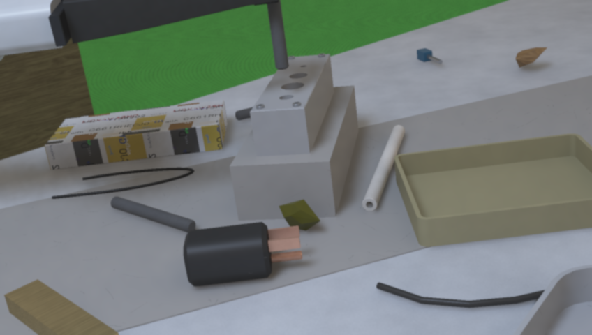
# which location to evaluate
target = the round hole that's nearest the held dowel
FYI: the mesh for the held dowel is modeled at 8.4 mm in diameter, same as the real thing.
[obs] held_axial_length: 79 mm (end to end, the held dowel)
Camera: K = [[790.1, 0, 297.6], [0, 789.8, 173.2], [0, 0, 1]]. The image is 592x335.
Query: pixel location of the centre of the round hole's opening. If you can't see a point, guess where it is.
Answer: (286, 97)
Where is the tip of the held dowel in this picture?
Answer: (282, 68)
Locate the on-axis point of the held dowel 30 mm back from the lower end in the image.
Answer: (276, 20)
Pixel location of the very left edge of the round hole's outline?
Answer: (279, 98)
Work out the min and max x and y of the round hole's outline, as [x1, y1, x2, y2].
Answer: [279, 94, 293, 99]
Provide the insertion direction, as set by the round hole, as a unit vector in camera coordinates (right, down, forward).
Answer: [0.12, 0.92, 0.38]
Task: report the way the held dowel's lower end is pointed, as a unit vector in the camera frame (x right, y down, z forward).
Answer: [0.13, 0.95, 0.30]
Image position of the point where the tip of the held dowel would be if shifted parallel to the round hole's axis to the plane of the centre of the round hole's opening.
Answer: (286, 96)
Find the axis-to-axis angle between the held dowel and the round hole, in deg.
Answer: 5°
